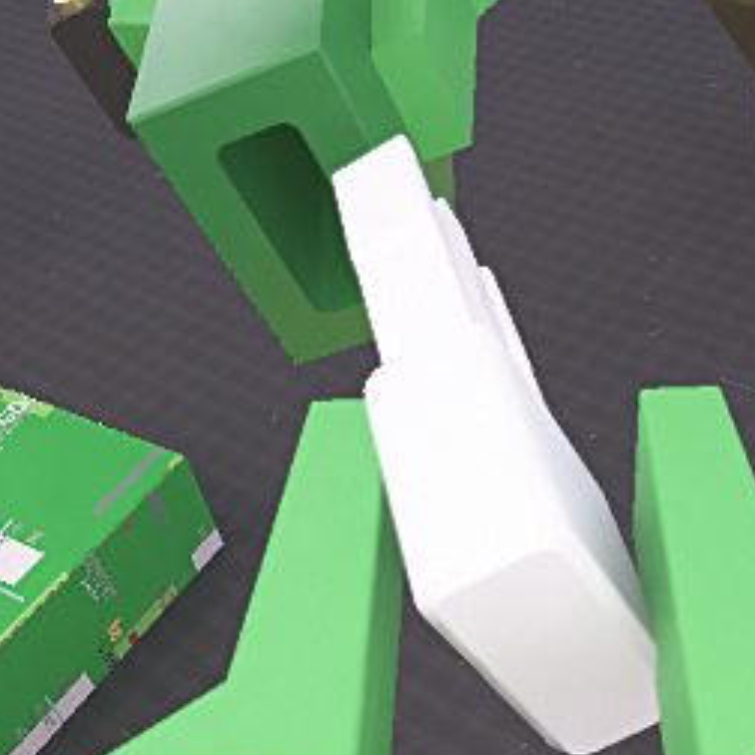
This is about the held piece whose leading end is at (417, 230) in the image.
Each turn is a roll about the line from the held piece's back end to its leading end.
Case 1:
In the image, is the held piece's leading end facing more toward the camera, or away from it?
Away

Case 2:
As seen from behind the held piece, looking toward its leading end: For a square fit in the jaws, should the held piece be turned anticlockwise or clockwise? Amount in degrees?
24 degrees clockwise
